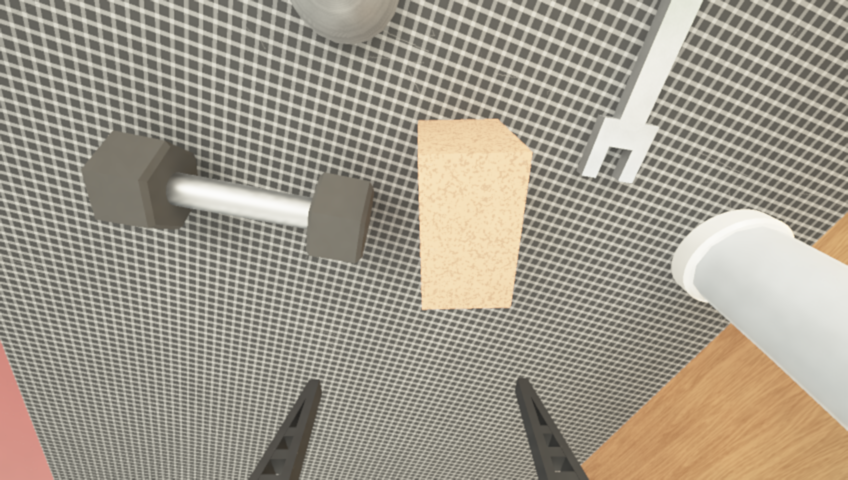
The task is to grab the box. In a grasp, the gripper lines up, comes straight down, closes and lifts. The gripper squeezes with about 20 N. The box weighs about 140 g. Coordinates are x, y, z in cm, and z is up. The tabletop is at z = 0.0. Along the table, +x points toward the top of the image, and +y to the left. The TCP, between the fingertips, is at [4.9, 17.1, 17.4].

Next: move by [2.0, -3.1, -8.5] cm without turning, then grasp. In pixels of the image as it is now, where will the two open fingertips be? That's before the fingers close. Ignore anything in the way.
[404, 237] and [537, 237]

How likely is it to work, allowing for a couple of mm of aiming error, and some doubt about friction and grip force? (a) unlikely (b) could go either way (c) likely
b

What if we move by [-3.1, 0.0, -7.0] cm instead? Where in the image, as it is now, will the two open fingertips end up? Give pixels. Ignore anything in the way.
[356, 321] and [482, 321]

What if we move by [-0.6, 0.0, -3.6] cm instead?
[340, 331] and [496, 331]

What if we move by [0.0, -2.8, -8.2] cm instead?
[400, 268] and [528, 268]

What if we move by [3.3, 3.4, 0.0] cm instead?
[210, 326] and [433, 325]

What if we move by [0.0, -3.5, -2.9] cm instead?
[409, 332] and [573, 332]

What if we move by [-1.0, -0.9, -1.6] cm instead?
[352, 370] and [523, 369]
